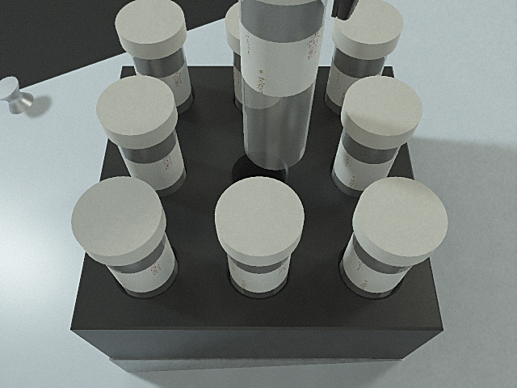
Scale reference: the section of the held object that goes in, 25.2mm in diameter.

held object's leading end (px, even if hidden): (274, 145)
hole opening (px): (258, 172)
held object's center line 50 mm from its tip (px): (280, 53)
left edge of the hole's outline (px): (231, 171)
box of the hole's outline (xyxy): [231, 150, 286, 196]
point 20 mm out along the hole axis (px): (259, 148)
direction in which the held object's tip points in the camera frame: [0.00, 0.49, 0.87]
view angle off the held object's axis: 36°
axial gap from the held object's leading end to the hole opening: 32.2 mm
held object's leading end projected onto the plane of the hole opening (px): (272, 185)
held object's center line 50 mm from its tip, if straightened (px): (280, 53)
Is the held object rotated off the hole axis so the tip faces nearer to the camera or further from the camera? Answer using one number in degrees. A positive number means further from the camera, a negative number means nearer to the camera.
0
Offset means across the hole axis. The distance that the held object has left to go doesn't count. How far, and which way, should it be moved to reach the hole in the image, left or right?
6.7 mm left
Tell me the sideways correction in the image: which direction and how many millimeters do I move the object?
Left, 6.7 mm
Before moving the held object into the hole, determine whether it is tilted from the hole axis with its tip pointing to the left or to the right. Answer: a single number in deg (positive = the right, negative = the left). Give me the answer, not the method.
0
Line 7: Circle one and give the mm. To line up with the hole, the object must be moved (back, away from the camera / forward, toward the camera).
Back, away from the camera, 7.2 mm
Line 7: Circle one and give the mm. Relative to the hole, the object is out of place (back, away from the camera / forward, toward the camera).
Forward, toward the camera, 7.2 mm
